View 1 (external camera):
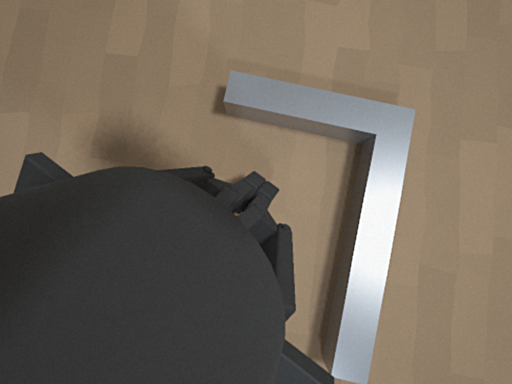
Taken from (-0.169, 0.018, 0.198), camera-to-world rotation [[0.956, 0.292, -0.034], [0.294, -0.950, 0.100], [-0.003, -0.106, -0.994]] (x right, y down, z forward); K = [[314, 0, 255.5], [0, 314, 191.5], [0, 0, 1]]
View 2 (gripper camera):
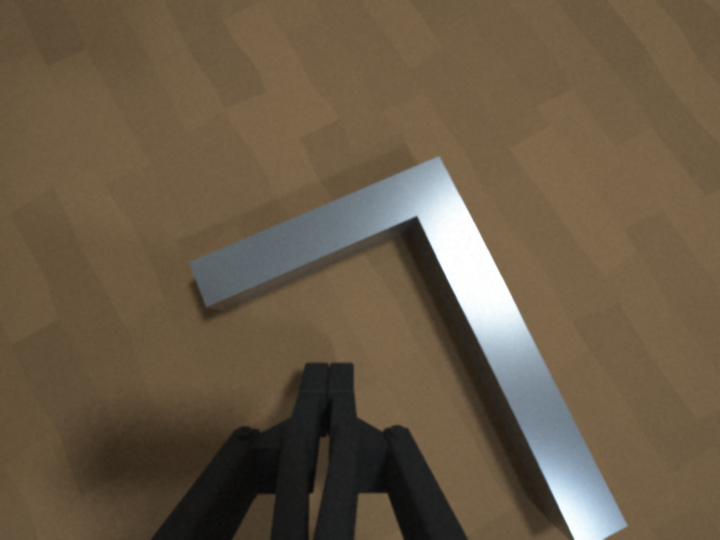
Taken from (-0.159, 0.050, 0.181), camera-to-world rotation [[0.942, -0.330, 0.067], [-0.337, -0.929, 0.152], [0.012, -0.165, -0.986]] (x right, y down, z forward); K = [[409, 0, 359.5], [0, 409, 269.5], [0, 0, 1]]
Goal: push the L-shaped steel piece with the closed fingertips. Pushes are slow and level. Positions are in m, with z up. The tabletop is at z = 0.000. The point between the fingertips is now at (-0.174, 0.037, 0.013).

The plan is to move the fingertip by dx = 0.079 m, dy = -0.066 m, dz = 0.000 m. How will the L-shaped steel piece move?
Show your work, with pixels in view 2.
The push goes from (329, 383) to (580, 480).
In view 2, it goes mostly right.
The center of mass is at (424, 303).
The push's line passes below the center of mass.
Pushing right, below the center of mass, turns it counterclockwise.
Answer: It slides, and turns counterclockwise by about 10° (seen from above).
